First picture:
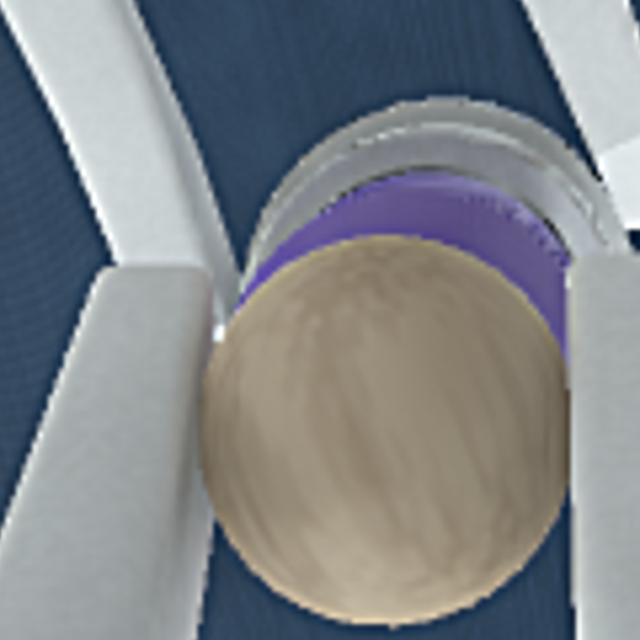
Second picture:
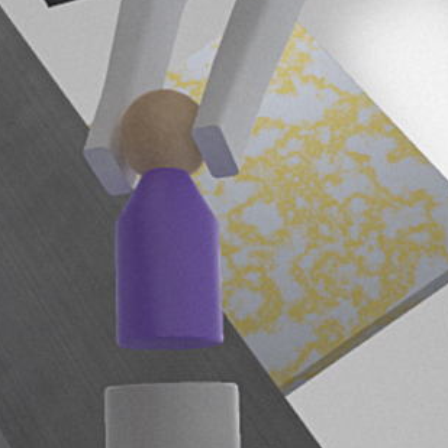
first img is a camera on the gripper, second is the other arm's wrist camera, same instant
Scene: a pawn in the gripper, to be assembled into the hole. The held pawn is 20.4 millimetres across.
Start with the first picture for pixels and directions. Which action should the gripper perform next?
It's lined up and straight, so push it straight in.
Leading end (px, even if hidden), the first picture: [427, 335]
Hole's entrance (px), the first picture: [431, 323]
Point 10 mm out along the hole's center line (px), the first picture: [423, 339]
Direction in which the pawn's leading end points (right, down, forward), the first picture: [0.01, 0.11, 0.99]
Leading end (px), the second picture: [170, 344]
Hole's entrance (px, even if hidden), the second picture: [171, 386]
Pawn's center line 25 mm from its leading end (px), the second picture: [167, 218]
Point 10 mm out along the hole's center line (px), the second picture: [170, 334]
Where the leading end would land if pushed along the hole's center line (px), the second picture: [171, 386]
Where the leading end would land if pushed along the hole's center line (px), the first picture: [432, 322]

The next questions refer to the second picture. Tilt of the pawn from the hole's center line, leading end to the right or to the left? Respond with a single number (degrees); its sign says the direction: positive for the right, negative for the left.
0
